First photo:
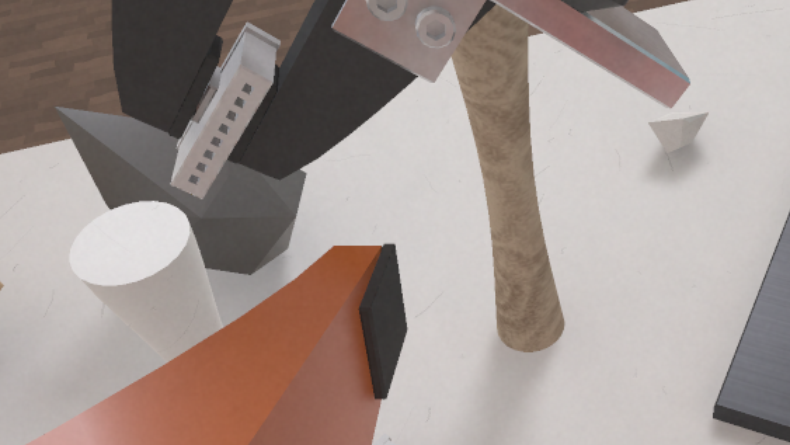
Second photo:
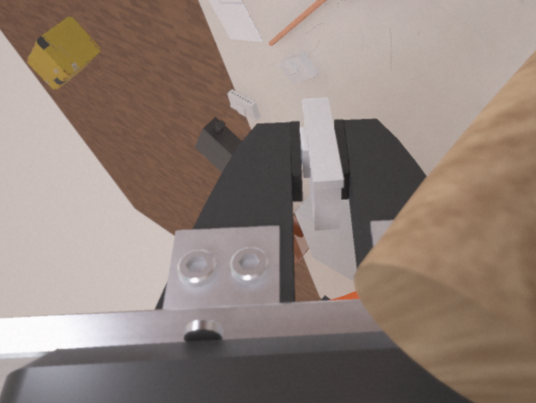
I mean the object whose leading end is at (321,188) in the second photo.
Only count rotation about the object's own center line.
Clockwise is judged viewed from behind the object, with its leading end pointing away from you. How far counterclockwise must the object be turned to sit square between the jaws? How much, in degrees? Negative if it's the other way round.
-3
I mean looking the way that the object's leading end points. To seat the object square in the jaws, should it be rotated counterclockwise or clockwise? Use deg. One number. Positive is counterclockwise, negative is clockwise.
-3
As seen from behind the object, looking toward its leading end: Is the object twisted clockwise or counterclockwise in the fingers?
Counterclockwise
